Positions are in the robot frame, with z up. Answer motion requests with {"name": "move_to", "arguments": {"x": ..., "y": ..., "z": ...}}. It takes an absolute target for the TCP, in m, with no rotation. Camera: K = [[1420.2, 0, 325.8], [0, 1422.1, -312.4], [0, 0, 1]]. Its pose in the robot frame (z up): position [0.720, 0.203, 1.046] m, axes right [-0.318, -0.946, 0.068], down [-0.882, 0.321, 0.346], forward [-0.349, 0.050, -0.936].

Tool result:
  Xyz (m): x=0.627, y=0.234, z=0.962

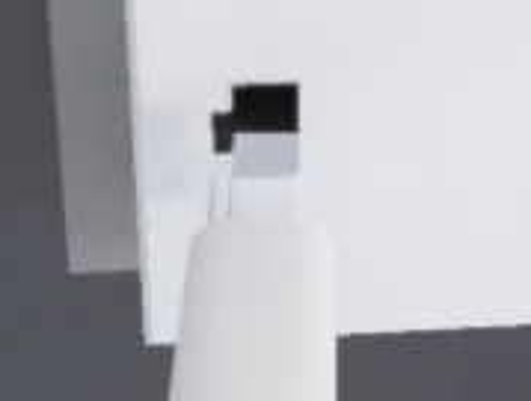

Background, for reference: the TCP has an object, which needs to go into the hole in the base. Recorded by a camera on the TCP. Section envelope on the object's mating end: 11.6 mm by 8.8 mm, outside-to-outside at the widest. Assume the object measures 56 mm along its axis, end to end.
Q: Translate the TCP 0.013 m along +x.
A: {"name": "move_to", "arguments": {"x": 0.640, "y": 0.234, "z": 0.962}}
